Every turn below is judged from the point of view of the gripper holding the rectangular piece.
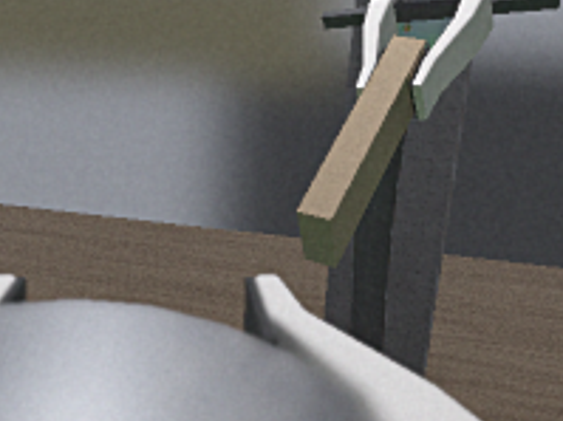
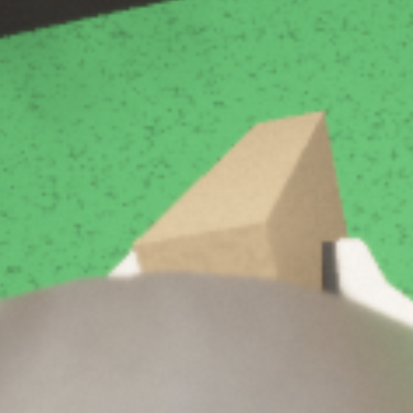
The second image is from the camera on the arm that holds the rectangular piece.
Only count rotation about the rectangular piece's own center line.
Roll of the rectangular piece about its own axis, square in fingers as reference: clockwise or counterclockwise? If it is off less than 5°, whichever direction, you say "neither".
Counterclockwise
